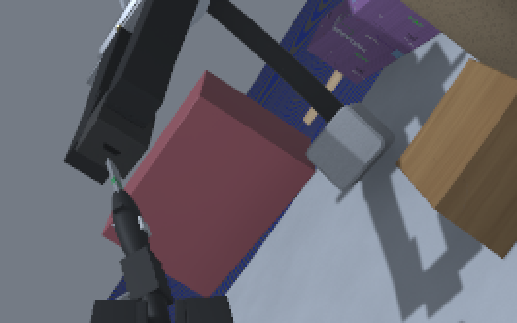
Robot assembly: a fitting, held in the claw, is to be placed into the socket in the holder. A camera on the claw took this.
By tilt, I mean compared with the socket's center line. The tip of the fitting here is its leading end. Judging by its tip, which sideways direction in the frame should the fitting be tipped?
Right
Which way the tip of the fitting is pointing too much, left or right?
It points too much to the left.
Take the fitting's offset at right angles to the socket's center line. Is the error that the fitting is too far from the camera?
No
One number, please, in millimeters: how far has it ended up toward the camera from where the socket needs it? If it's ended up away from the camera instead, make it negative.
+4.1 mm
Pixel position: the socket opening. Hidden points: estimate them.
[110, 149]
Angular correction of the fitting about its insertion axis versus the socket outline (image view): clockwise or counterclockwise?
counterclockwise
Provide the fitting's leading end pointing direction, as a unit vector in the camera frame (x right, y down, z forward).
[-0.23, -0.61, 0.76]
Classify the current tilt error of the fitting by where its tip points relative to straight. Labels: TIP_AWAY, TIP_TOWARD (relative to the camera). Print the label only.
TIP_TOWARD
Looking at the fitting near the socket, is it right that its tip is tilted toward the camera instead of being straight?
Yes
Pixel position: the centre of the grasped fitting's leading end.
[109, 160]
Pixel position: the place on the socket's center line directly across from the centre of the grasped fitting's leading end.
[103, 170]
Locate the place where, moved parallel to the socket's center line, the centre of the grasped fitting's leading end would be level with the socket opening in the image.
[116, 140]
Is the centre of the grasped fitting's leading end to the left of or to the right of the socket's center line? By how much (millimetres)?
Right, 0.7 mm
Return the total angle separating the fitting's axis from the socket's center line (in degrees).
23°
